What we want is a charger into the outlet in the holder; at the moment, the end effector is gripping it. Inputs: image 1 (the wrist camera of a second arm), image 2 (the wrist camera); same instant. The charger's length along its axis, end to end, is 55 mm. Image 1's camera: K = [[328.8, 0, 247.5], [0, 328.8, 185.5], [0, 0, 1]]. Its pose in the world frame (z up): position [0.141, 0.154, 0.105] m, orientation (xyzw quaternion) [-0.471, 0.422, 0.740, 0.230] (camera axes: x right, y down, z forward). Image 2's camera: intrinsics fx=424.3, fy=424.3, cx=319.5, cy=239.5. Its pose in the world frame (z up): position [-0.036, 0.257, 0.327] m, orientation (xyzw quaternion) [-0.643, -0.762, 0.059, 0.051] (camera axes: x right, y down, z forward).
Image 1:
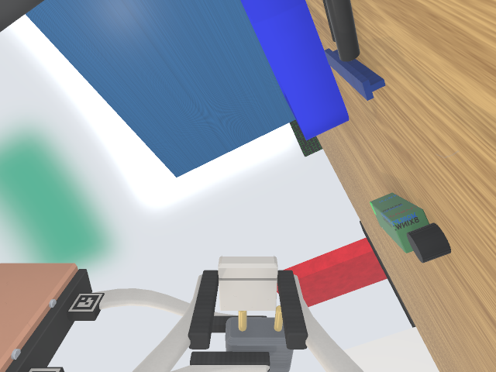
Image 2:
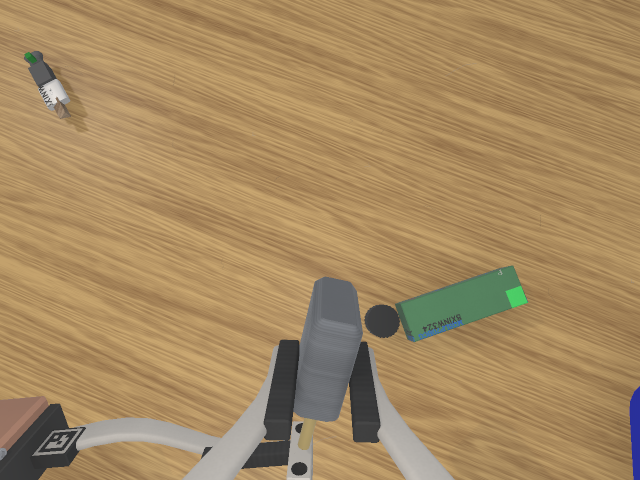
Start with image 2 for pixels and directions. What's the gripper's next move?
Tilt the charger's rear end 12° left, pivoting on its tip. Move the charger 1.4 mm left and 6.7 mm closer to the camera. Then guide it straight in.
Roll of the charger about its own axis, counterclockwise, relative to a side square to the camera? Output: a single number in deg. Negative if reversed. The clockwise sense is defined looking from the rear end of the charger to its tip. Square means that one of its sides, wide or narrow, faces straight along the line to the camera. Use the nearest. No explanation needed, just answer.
8
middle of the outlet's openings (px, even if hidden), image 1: (247,305)
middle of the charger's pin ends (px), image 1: (261,308)
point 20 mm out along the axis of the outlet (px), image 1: (247,334)
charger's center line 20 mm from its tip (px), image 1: (260,330)
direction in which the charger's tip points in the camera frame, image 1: [0.01, -0.80, -0.59]
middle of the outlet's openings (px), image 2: (300,447)
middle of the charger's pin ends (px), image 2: (304,426)
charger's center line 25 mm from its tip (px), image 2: (319,372)
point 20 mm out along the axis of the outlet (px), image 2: (300,401)
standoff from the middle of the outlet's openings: 3.3 mm
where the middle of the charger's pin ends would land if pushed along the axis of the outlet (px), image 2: (304,433)
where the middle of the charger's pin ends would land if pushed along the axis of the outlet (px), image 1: (261,303)
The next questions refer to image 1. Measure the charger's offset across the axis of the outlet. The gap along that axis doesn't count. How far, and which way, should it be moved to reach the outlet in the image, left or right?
6.7 mm left
